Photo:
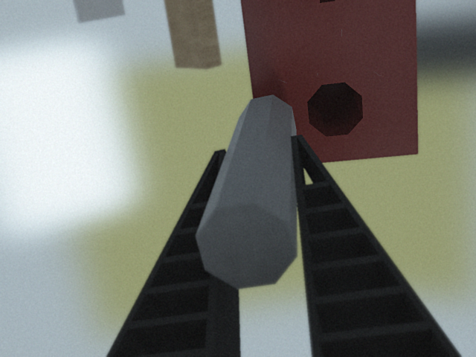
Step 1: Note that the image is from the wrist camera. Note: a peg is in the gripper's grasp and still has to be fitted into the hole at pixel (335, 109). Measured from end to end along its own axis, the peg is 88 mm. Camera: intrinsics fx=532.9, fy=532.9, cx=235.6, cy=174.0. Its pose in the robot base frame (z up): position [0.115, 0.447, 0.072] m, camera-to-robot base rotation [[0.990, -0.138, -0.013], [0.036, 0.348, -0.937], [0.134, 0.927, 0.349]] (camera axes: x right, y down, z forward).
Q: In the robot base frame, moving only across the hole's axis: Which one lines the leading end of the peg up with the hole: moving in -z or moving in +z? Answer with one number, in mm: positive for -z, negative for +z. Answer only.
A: -0.3

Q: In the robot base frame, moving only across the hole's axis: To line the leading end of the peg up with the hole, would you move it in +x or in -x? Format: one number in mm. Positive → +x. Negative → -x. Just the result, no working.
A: 23.3

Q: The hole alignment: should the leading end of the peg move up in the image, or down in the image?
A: up

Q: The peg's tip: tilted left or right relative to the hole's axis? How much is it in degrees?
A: 0.0 degrees

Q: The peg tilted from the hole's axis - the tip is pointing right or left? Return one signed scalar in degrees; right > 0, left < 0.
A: 0.0

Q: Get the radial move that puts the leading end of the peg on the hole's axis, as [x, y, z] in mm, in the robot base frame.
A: [23.3, 3.2, 0.3]

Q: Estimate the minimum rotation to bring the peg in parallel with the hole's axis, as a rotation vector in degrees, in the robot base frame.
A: [0, 0, 0]
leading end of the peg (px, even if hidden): [267, 122]
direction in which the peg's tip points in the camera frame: [0.10, -0.36, 0.93]
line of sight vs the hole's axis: 15.1 degrees
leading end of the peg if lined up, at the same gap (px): [336, 116]
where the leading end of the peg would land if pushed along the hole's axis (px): [268, 116]
